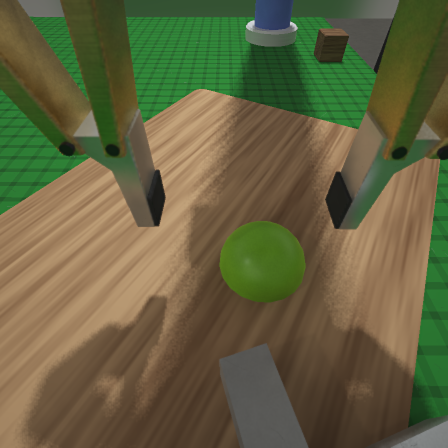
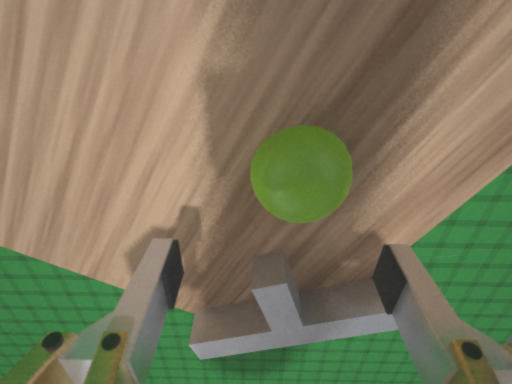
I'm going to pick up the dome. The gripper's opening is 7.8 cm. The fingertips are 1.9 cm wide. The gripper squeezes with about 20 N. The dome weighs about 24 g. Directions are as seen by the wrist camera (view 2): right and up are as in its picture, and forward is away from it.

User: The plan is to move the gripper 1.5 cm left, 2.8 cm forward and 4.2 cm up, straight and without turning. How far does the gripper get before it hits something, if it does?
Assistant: About 3.8 cm

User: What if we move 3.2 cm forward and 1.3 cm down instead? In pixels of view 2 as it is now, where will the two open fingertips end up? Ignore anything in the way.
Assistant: [197, 268] and [350, 272]

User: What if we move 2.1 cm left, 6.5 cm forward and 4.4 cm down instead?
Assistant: [173, 304] and [299, 307]

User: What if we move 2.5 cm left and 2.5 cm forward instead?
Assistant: [143, 244] and [303, 248]

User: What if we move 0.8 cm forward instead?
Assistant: [186, 252] and [369, 256]

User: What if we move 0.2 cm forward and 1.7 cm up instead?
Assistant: [182, 212] and [374, 217]

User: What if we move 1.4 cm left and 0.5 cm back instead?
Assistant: [141, 259] and [346, 264]
